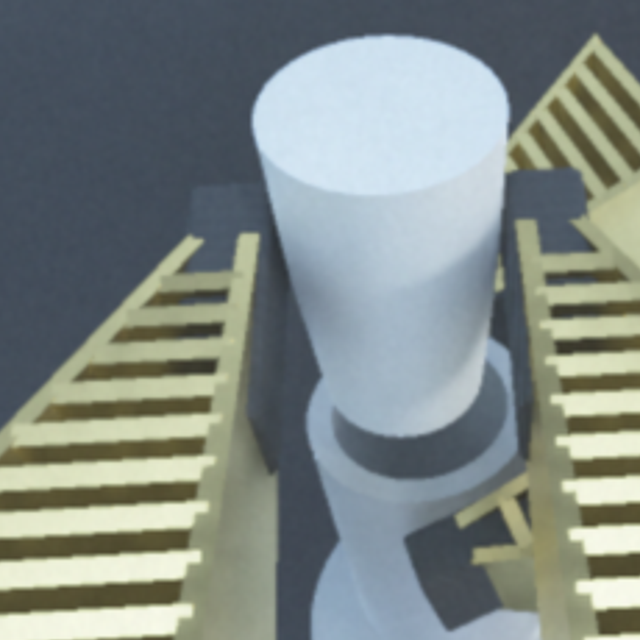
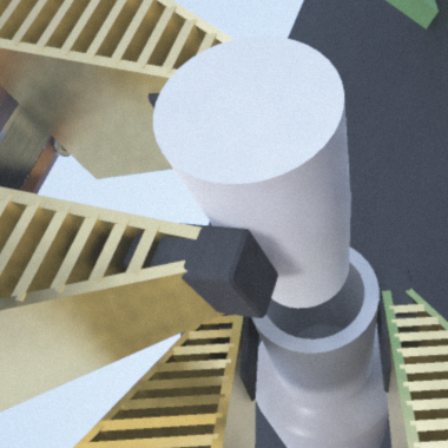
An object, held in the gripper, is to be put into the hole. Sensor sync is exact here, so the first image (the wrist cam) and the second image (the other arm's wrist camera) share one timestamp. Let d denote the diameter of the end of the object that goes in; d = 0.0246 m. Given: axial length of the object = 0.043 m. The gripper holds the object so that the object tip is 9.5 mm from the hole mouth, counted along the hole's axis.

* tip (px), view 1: [404, 372]
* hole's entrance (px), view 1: [419, 407]
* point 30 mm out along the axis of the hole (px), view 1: [389, 248]
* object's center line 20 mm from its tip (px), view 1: [395, 267]
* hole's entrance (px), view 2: [313, 292]
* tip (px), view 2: [303, 266]
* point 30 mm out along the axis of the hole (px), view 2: [300, 209]
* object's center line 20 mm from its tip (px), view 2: [284, 211]
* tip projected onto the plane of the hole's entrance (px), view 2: [307, 287]
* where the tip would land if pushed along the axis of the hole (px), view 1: [413, 417]
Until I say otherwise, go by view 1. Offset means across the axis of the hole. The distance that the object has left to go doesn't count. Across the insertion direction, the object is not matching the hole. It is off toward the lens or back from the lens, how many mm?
Toward the lens, 1.6 mm.
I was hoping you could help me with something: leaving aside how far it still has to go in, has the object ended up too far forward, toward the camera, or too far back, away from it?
forward
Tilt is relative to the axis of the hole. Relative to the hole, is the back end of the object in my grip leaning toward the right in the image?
Yes
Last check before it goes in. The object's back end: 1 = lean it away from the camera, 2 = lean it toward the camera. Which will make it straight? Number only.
1
